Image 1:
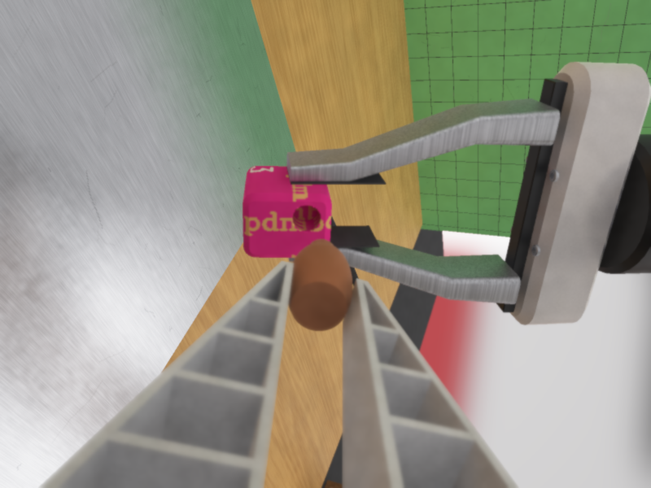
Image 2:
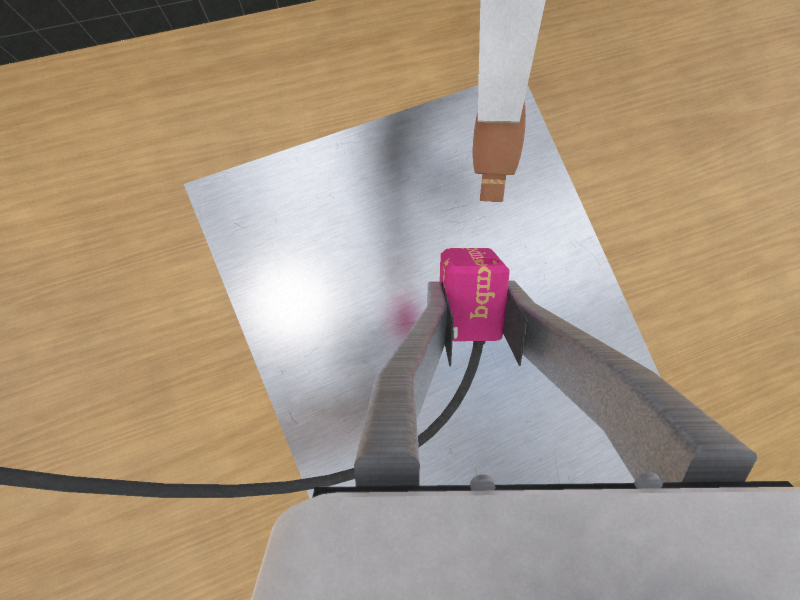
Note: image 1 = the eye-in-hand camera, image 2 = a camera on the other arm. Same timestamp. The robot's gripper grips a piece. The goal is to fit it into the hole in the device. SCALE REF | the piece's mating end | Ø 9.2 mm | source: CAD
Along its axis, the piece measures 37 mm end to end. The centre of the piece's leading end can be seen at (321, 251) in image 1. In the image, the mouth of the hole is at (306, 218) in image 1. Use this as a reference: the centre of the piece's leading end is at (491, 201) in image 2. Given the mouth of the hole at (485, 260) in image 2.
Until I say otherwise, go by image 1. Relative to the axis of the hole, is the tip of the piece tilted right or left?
Right

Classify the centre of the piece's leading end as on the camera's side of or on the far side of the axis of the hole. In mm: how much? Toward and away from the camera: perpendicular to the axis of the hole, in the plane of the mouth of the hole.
1.2 mm to the far side

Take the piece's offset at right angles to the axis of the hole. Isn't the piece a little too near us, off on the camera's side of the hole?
No

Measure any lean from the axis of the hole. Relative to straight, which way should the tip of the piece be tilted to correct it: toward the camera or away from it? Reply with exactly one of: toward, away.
toward

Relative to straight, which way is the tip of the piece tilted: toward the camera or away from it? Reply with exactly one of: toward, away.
away
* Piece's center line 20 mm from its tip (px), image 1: (320, 278)
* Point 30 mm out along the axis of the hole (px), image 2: (491, 189)
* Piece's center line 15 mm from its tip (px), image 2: (495, 161)
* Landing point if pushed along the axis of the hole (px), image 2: (486, 263)
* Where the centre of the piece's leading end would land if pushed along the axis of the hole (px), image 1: (315, 220)
